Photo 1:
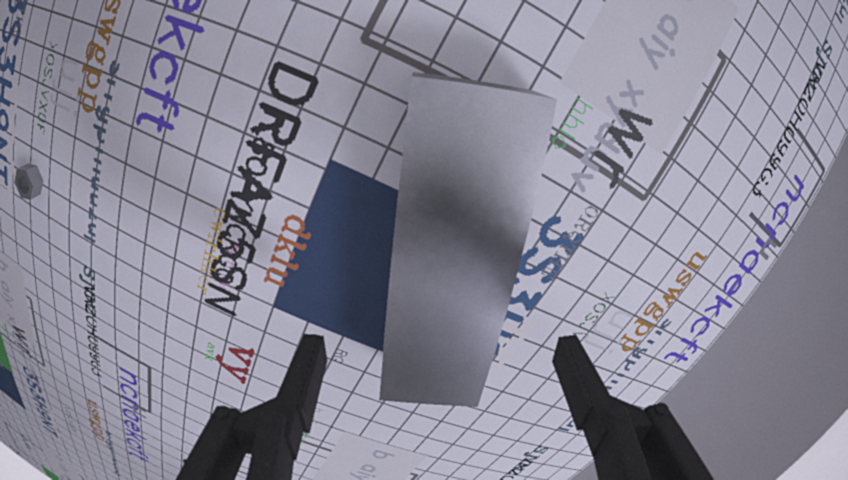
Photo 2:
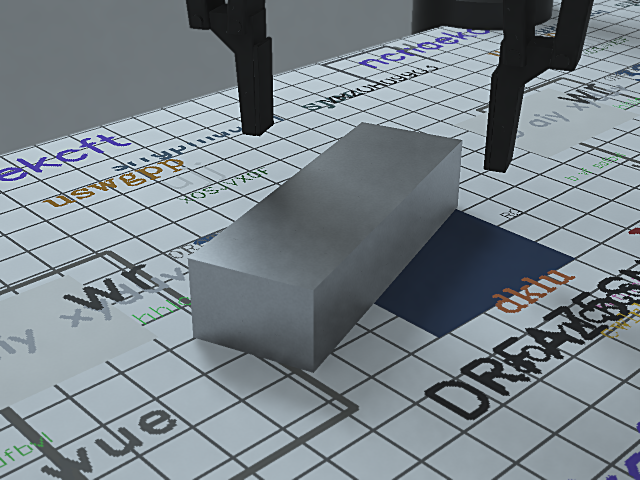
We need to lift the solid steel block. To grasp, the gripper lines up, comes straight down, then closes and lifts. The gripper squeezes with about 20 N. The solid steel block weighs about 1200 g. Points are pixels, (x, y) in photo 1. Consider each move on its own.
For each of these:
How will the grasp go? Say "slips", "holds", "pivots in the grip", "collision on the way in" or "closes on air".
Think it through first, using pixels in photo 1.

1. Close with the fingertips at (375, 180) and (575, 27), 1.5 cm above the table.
Way in: clear.
The fingers overlap it by 1.3 cm from their tips.
They meet a corner or a slope.
That's too steep for friction to hold.
Answer: slips

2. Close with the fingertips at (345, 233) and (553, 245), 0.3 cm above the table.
Way in: clear.
The fingers overlap it by 2.5 cm from their tips.
Width at the pads: 4.2 cm
Once gripped, the pads press on it head-on.
Weight: about 1200 g
Center of mass: (450, 259), 0.3 cm horizontally from the middle of where it's gripped
The pads can hold that.
Answer: holds
